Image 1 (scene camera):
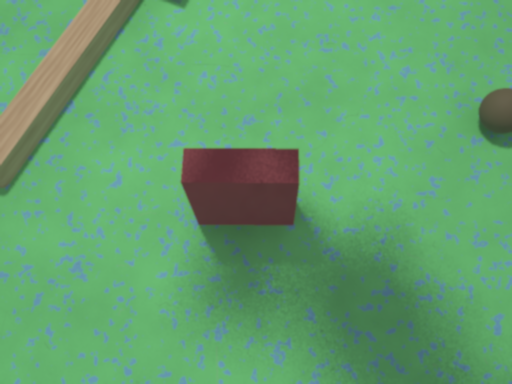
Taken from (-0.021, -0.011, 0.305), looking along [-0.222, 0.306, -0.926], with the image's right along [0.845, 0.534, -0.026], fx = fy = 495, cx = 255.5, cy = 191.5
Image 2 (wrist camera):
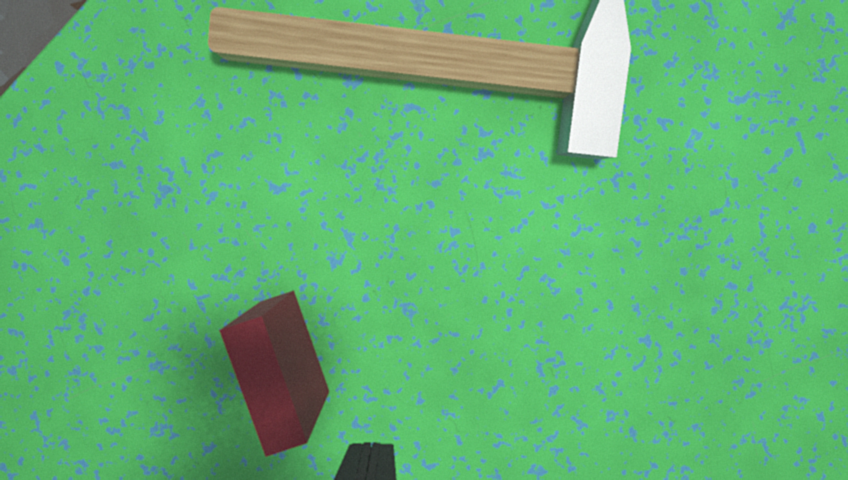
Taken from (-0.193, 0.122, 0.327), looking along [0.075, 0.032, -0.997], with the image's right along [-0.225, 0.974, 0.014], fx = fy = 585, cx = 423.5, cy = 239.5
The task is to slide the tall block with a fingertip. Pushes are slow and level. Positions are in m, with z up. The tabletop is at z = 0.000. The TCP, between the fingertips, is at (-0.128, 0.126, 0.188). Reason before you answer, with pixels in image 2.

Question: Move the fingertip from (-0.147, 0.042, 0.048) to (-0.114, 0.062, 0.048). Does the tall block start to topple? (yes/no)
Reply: Center of mass: (281, 364)
Path: (229, 247) to (257, 323)
The push is 0.048 m up, and the edge of the base is 0.031 m past the center of mass.
Tipping takes table friction over about 0.6, and most tables have less.
Answer: no
